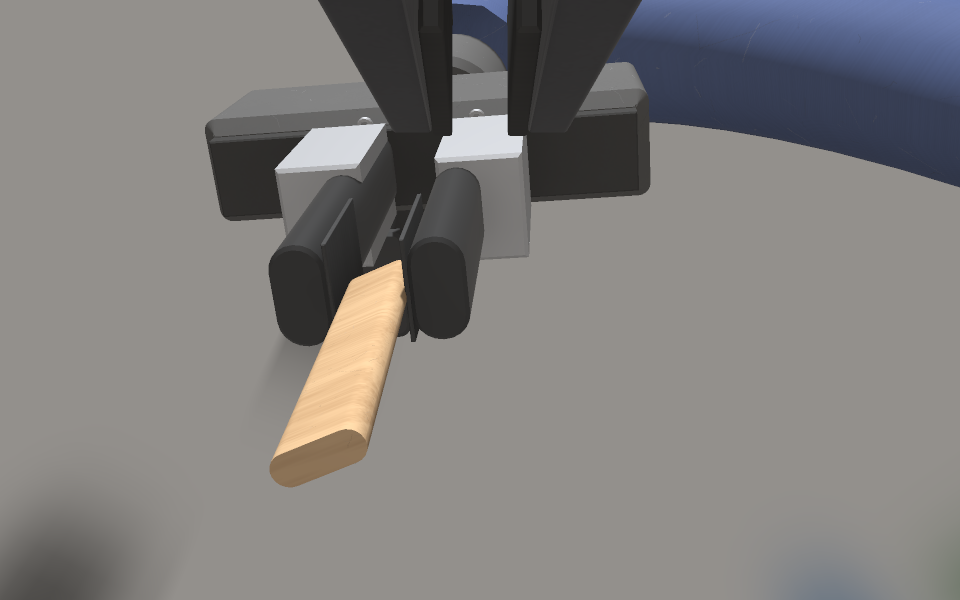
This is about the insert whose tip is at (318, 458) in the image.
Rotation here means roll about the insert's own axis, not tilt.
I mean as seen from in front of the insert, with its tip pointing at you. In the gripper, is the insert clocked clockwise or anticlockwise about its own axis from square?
Anticlockwise
